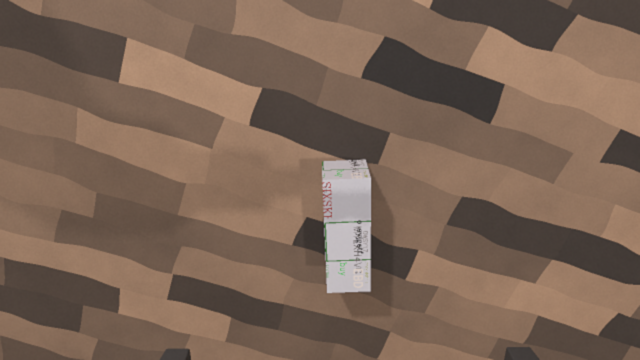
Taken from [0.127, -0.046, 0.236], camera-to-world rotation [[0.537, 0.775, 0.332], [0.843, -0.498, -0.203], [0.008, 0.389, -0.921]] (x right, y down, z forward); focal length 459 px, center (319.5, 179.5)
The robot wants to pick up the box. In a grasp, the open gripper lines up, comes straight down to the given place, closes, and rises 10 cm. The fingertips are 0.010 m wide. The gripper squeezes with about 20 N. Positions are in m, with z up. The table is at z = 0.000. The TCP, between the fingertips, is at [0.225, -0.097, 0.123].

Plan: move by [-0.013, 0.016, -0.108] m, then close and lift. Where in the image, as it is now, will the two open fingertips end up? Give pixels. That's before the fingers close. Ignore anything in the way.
[251, 174] and [444, 174]

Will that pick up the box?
Yes
